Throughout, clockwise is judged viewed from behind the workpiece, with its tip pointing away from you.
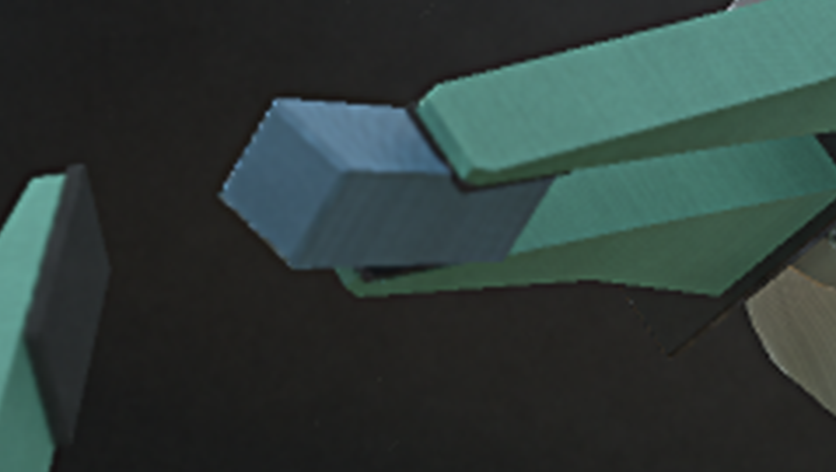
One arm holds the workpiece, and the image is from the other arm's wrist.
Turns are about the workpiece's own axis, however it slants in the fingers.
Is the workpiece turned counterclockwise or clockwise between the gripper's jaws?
clockwise
